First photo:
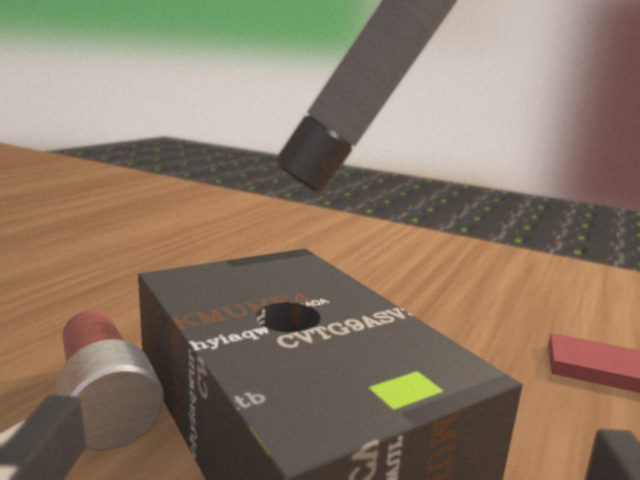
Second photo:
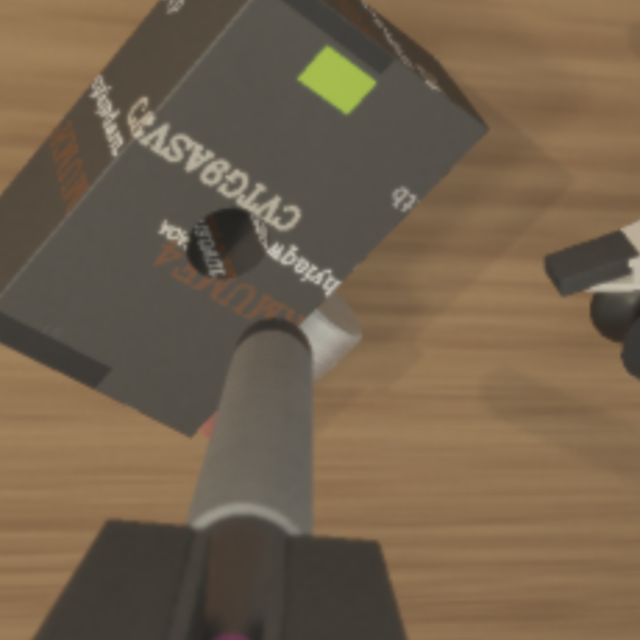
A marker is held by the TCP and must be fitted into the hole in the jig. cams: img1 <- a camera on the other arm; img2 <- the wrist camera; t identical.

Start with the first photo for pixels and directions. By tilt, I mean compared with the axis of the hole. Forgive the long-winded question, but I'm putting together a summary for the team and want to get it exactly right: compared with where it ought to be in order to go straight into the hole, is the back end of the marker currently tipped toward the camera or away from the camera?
Away
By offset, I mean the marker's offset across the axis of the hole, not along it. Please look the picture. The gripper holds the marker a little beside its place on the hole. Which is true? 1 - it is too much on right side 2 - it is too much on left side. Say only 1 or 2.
1
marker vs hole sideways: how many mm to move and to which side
1 mm, left
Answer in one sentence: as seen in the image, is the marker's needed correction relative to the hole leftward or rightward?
Its needed correction is leftward.
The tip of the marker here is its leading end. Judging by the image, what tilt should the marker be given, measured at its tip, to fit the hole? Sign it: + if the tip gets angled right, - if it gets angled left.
32°
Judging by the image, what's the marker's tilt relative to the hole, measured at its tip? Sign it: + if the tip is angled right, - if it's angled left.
-32°
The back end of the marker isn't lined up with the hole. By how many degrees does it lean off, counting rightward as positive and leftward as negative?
+32°
